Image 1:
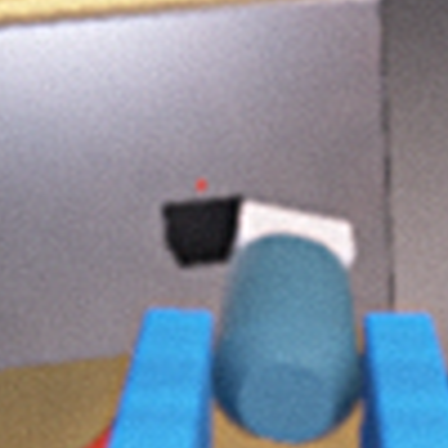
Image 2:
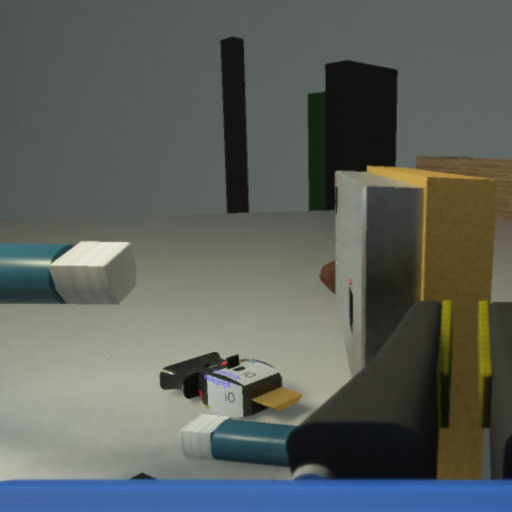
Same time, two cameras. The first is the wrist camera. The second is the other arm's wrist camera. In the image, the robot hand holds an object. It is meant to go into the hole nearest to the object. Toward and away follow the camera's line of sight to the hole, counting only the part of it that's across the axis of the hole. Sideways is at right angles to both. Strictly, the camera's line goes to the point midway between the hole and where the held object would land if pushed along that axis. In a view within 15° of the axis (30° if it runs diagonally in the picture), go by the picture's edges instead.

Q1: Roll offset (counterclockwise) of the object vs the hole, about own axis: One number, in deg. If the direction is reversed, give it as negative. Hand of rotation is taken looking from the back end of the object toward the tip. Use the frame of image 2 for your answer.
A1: -15.4

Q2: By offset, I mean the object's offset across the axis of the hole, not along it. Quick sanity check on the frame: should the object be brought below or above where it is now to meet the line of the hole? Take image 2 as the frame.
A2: Below

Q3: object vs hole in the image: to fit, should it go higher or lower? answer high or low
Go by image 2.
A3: low

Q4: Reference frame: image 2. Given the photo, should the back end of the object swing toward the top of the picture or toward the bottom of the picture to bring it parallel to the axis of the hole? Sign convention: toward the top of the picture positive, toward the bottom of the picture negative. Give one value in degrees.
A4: -1.8

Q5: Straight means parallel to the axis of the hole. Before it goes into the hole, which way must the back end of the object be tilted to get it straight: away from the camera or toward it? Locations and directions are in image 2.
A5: The back end must be tilted 10.2° toward the camera.

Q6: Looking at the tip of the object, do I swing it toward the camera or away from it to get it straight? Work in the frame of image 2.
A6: Away

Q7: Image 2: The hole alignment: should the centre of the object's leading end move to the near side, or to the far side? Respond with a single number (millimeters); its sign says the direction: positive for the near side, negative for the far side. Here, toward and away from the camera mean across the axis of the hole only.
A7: -8.6

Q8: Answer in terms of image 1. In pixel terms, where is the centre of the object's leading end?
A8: [287, 254]

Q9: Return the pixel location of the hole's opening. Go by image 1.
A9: [204, 232]

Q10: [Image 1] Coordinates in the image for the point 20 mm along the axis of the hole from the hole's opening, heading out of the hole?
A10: [218, 262]

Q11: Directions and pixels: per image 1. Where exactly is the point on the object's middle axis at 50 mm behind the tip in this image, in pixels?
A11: [286, 388]

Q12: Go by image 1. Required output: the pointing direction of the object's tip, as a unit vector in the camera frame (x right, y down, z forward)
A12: [0.01, -0.32, 0.95]

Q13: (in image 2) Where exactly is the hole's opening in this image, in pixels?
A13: [351, 309]

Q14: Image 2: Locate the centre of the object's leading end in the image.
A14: [123, 274]

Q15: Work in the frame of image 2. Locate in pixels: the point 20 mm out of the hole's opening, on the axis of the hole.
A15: [288, 311]

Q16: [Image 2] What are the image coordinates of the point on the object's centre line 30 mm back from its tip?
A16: [8, 273]

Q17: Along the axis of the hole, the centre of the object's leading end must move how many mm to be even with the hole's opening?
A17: 64.3 mm

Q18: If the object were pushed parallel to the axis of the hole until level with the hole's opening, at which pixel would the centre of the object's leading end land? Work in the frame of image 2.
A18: [352, 272]

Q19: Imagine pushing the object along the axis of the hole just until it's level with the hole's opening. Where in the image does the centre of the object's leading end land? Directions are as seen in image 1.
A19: [227, 159]

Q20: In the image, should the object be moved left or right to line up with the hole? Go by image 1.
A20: Left

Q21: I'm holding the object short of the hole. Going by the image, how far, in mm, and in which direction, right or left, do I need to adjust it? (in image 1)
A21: 10.5 mm, left
